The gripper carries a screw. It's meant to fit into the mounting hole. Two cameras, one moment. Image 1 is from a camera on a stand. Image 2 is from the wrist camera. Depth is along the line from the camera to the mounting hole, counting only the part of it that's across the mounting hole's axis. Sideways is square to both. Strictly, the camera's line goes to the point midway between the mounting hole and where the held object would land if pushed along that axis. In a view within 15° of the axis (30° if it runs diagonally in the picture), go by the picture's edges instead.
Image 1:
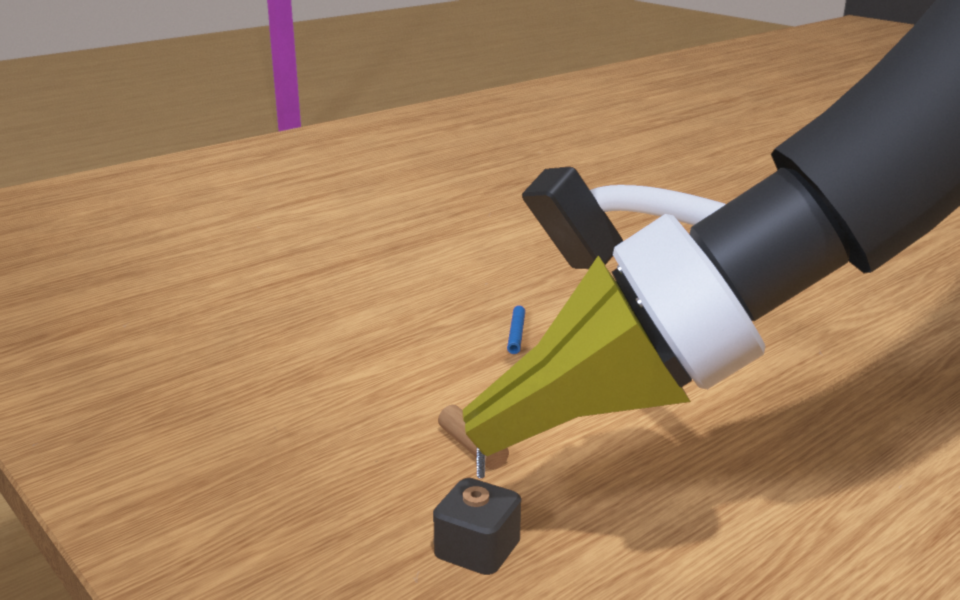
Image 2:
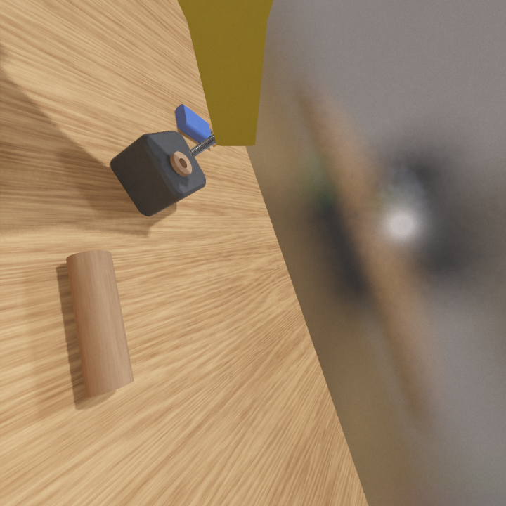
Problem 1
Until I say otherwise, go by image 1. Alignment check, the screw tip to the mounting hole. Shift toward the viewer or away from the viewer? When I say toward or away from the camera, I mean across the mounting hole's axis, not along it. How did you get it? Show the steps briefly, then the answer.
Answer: Image 1: tip at (480, 476), mounting hole at (476, 494)
Image 2: tip at (191, 153), mounting hole at (183, 162)
Let g be the gap along the axis, d the offset away from image 1's camera, and s the offset to the right in image 1
s ≈ 2.2 mm
In image 1 it looks 8.2 mm out along the axis: 0.8 g + 0.6 d = 8.2
In image 2 it looks 5.9 mm out along the axis: 0.85 g - 0.5 d - 0.18 s = 5.9
Solving: g = 8.7 mm, d = 2.1 mm
Final answer: Toward
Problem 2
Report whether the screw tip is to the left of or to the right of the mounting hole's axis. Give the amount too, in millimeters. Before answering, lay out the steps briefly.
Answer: Tip at (480, 476), mounting hole at (476, 494)
Gap along the axis ≈ 8.6 mm
Pushed straight in, it lands at (480, 491)
Its miss has a component of 4.8 px to the right
Scale that way ≈ 2.14 px/mm
Offset = 4.8 / 2.14 = 2.2 mm
Final answer: Right, 2.2 mm
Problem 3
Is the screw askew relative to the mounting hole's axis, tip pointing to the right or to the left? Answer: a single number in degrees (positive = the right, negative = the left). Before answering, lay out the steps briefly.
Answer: Tip at (480, 476)
10 mm back along its center line: (481, 458)
If it were straight, that would be at (481, 458)
The difference has a component of 0.0 px to the right
At about 2.17 px/mm, that's 0.0 / 2.17 = 0.0 mm
Its back end leans asin(0.0 / 10) = 0° that way
Final answer: 0
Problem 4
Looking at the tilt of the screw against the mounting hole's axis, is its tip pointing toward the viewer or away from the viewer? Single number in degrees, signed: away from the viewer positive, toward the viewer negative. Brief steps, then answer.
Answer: If it were straight, the screw would be seen about 54° from end-on
It's seen about 54° from end-on
Its back end leans 54 - 54 = 0°
Final answer: 0
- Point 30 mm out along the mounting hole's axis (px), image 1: (476, 440)
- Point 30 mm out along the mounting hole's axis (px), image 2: (230, 132)
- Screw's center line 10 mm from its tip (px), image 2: (207, 143)
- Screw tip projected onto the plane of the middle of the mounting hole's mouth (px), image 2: (179, 162)
